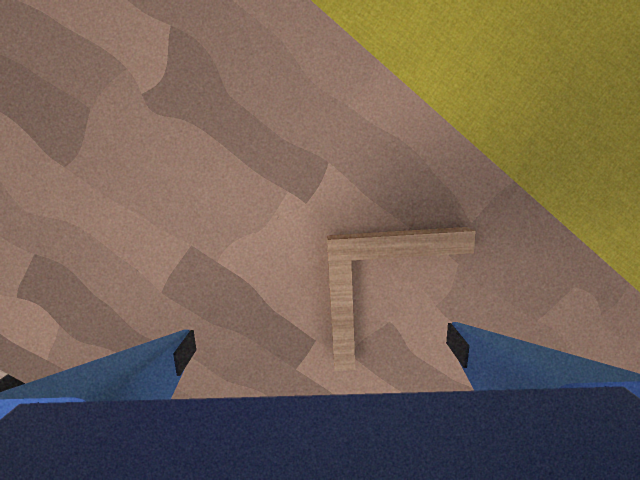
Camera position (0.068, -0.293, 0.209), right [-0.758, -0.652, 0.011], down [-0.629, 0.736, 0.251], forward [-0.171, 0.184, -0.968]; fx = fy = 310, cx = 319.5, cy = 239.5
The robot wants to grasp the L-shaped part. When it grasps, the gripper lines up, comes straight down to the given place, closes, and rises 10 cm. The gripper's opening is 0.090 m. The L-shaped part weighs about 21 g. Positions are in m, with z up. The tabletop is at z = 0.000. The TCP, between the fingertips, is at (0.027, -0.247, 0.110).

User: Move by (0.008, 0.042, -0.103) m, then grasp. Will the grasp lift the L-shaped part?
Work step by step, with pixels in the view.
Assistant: Open fingertips: (206, 290) and (335, 287)
Their height above the table: 0.007 m
Way in: a finger hits the L-shaped part at (337, 295).
Answer: No

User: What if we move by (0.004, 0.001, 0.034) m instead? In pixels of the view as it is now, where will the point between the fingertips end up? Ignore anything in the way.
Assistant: (307, 404)

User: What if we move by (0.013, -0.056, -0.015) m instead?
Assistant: (394, 188)

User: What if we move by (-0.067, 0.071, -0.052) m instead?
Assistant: (326, 432)

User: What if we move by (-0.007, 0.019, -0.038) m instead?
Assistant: (306, 327)
